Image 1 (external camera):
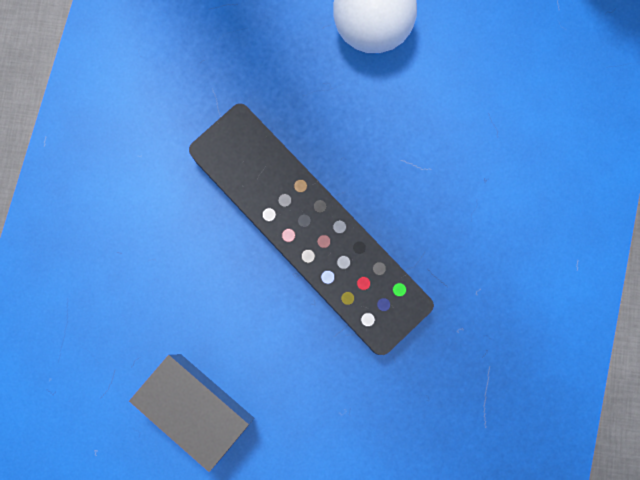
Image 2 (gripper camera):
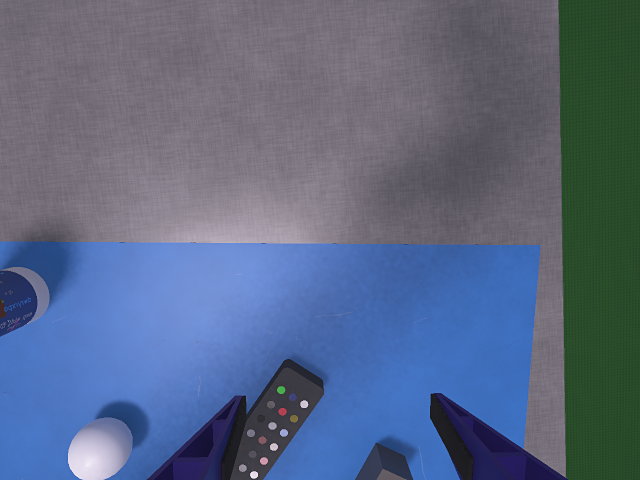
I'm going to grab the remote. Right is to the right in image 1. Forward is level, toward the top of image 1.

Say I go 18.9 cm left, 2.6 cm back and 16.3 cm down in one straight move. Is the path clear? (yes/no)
yes
